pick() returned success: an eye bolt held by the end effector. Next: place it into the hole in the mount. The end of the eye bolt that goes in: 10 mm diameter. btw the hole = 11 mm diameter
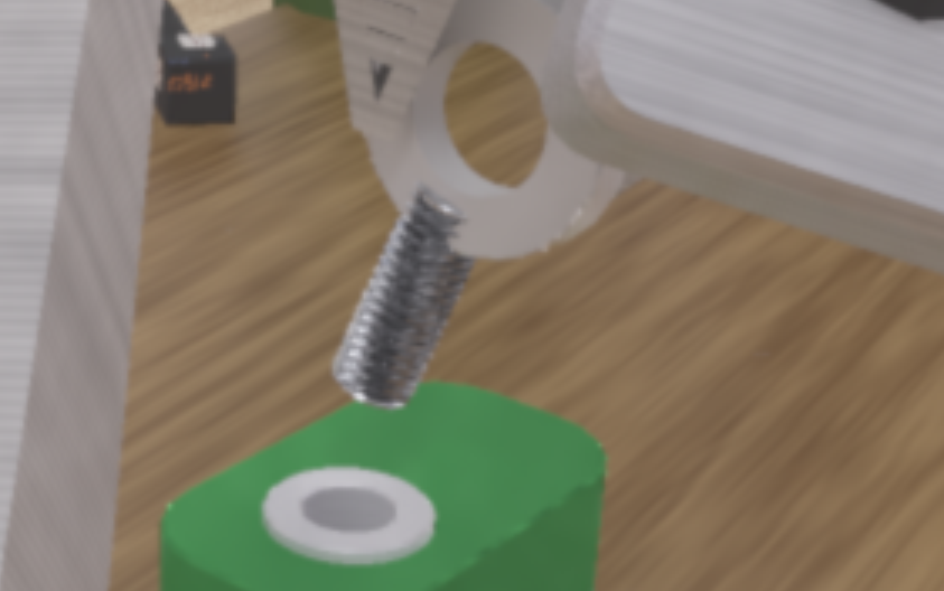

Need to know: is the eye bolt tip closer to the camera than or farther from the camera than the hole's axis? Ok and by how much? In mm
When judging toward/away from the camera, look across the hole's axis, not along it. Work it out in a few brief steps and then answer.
Tip at (370, 384), hole at (349, 507)
Gap along the axis ≈ 14.1 mm
Pushed straight in, it lands at (364, 493)
Its miss has a component of 14.5 px farther from the camera
Scale that way ≈ 4.2 px/mm
Offset = 14.5 / 4.2 = 3.5 mm
Answer: farther, 3.5 mm

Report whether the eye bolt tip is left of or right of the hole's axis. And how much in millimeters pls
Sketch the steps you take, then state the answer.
Tip at (370, 384), hole at (349, 507)
Gap along the axis ≈ 14.1 mm
Pushed straight in, it lands at (364, 493)
Its miss has a component of 14.5 px right
Scale that way ≈ 8.67 px/mm
Offset = 14.5 / 8.67 = 1.7 mm
Answer: right, 1.7 mm

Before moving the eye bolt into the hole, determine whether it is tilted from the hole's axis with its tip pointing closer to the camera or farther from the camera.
farther

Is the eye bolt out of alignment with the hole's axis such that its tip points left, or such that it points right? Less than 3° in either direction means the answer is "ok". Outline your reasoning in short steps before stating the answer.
Tip at (370, 384)
30 mm back along its center line: (470, 165)
If it were straight, that would be at (384, 136)
The difference has a component of 86.9 px right
At about 9.25 px/mm, that's 86.9 / 9.25 = 9.4 mm
Its tail end leans asin(9.4 / 30) = 18° that way, so its tip points left
Answer: left
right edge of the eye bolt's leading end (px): (409, 397)
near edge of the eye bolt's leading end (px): (368, 406)
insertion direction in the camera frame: [-0.03, 0.94, 0.34]
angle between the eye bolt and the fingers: 0°
